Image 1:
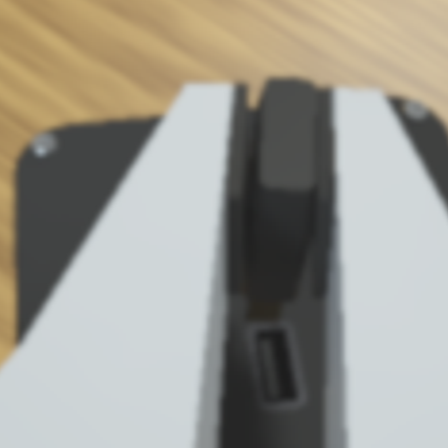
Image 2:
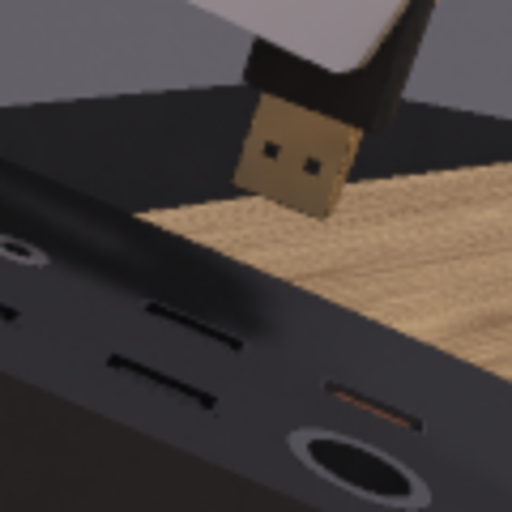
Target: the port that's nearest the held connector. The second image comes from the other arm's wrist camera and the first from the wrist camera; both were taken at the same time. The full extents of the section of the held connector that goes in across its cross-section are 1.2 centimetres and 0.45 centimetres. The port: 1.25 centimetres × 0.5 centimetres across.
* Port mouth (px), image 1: (276, 365)
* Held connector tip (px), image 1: (264, 283)
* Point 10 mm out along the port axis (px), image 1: (279, 333)
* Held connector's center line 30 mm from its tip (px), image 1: (284, 162)
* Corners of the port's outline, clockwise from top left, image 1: (253, 330), (285, 326), (299, 400), (265, 405)
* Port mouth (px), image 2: (194, 327)
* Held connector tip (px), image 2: (281, 200)
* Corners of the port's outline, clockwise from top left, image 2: (150, 301), (244, 342), (239, 353), (142, 311)
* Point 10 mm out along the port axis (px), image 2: (226, 252)
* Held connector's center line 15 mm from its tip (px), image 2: (323, 82)
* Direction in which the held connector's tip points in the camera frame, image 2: [-0.33, 0.86, 0.38]
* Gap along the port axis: 18 mm
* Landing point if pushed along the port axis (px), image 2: (223, 334)
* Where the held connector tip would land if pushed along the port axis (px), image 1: (259, 345)
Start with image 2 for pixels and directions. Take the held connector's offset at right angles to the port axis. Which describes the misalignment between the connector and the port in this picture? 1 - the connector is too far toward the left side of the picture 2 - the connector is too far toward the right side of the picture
2
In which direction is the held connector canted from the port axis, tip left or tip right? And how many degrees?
Right, 4.6°
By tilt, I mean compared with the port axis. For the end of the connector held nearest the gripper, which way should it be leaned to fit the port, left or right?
right
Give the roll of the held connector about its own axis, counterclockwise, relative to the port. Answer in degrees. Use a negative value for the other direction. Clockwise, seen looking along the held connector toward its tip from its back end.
-10.9
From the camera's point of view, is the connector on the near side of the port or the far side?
The far side.
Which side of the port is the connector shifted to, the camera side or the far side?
The far side, 2 mm.
